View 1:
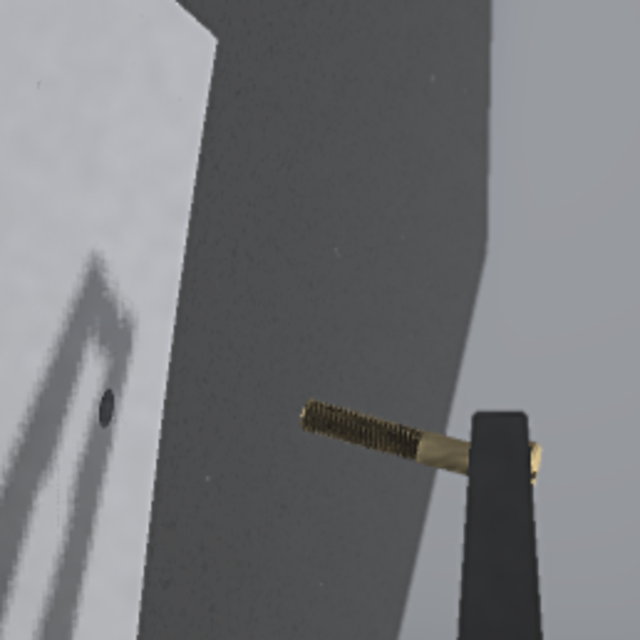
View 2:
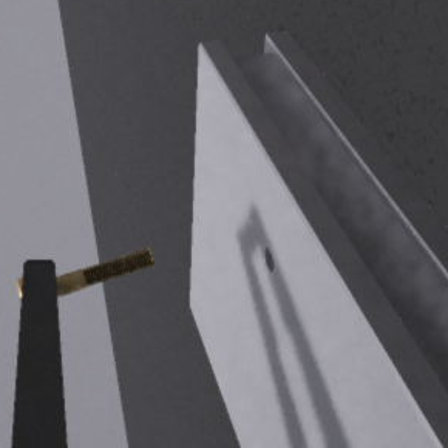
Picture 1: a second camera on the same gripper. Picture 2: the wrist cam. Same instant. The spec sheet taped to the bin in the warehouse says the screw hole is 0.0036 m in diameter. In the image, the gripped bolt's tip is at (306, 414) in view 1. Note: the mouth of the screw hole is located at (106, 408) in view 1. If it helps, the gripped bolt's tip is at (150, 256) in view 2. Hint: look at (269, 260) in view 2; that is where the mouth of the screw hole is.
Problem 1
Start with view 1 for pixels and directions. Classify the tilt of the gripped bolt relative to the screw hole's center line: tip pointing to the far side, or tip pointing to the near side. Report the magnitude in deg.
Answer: 5° to the far side
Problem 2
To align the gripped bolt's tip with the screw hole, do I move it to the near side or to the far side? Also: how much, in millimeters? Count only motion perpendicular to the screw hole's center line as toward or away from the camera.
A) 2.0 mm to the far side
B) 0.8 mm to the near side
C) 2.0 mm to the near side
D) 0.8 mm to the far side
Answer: C
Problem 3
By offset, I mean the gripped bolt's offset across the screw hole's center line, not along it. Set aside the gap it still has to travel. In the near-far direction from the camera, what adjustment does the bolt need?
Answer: Move it nearer the camera.
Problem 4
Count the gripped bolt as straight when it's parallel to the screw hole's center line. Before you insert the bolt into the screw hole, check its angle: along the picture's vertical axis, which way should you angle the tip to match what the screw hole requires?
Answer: Down
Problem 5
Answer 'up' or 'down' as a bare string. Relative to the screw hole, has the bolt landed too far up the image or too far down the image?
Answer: up
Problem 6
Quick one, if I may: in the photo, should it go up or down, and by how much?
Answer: Down, 2.3 mm
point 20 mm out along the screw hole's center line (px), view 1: (324, 443)
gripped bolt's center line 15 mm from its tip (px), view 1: (470, 459)
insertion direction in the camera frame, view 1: [-0.99, -0.09, 0.11]
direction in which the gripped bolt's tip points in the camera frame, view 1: [-0.95, -0.20, 0.22]
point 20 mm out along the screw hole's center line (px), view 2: (138, 279)
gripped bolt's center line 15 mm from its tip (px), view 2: (55, 287)
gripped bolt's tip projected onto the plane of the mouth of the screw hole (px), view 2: (264, 239)
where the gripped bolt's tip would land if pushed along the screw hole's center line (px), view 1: (118, 384)
